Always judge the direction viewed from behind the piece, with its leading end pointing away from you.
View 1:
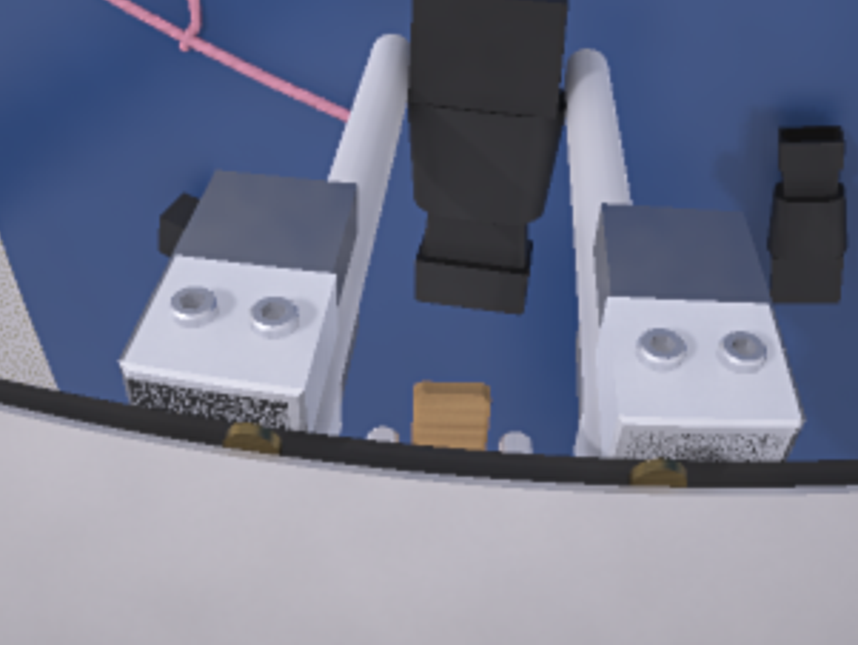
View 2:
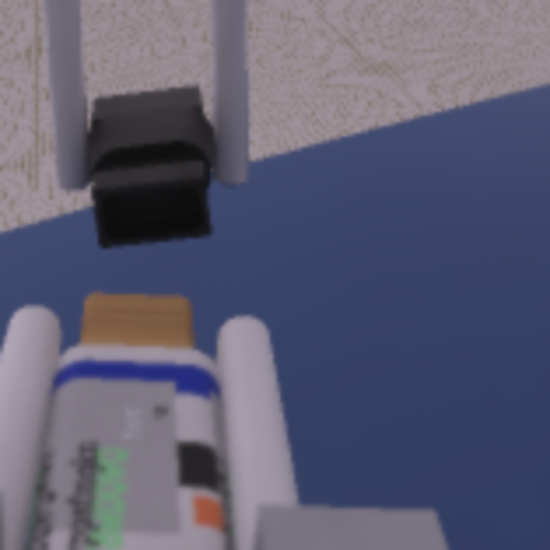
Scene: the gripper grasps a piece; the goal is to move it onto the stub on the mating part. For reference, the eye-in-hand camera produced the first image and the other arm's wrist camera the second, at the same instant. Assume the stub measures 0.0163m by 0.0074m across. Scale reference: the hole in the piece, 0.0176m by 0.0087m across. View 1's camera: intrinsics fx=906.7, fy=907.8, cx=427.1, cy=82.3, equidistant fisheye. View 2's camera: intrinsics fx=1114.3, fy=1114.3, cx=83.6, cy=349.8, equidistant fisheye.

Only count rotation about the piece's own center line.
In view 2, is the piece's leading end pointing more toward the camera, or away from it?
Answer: Toward
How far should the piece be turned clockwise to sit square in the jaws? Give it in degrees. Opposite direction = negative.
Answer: -5
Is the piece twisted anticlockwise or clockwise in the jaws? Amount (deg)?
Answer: 5° clockwise
